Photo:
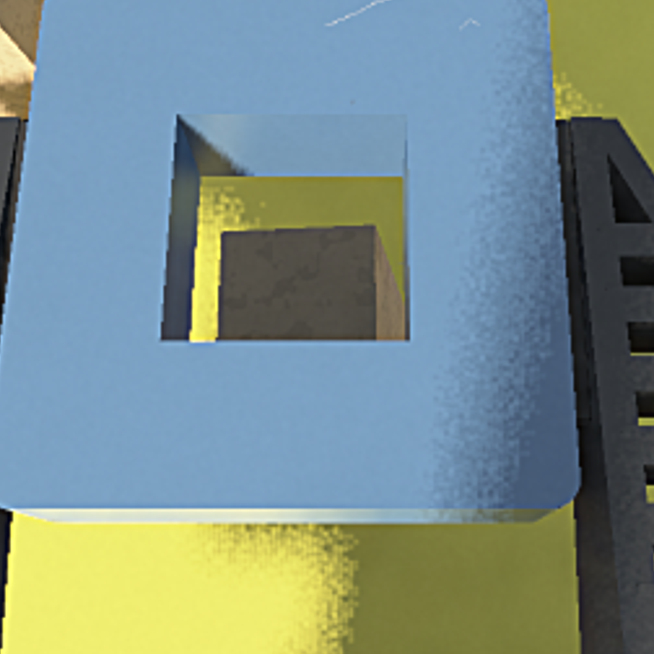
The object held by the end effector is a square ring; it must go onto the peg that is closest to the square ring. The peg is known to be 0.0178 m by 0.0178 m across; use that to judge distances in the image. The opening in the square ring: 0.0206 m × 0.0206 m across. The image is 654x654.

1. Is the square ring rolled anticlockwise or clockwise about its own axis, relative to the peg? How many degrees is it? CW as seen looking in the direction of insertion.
0°
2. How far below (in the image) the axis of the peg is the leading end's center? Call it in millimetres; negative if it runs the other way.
+0.8
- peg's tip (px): (296, 304)
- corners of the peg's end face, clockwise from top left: (221, 231), (375, 224), (376, 382), (213, 386)
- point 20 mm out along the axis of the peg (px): (257, 248)
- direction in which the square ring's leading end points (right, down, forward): [0.00, 0.38, 0.93]
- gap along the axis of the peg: 14.3 mm
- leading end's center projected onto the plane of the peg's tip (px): (322, 310)
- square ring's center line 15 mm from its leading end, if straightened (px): (268, 223)
